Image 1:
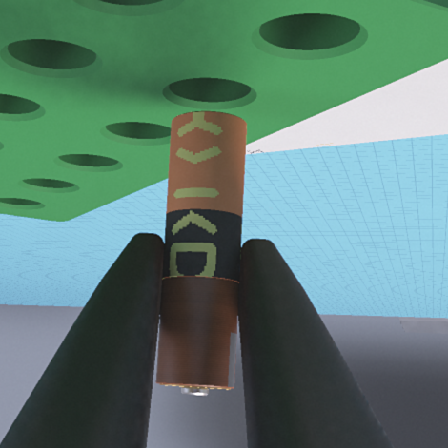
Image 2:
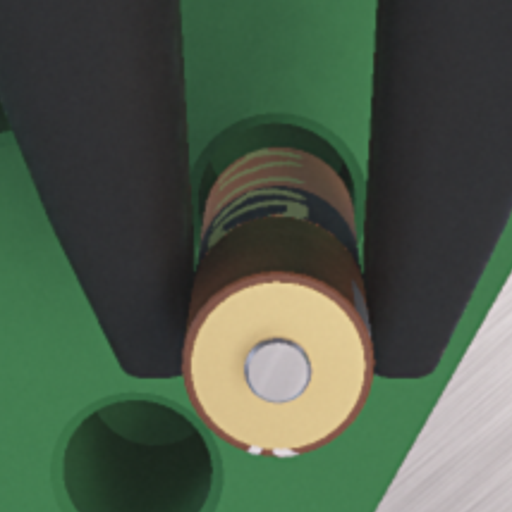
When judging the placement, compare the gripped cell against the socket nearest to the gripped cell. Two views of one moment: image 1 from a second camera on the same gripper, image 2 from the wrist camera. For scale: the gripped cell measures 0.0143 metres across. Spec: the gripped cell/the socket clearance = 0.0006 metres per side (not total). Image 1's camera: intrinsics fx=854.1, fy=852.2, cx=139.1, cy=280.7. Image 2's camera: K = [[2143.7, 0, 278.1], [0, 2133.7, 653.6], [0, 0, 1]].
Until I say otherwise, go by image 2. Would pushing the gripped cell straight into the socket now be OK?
Yes. It's lined up and straight, so guide it straight in.
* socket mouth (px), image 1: (209, 94)
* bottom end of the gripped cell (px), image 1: (209, 122)
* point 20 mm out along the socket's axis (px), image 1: (204, 197)
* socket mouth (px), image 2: (276, 205)
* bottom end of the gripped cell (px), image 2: (279, 221)
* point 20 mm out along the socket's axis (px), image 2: (276, 253)
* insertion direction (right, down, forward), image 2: [0.00, -0.41, 0.91]
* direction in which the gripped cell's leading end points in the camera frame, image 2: [0.00, -0.40, 0.92]
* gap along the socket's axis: 5.2 mm
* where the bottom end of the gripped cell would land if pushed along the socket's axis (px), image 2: (279, 209)
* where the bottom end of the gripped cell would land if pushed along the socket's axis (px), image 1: (210, 95)
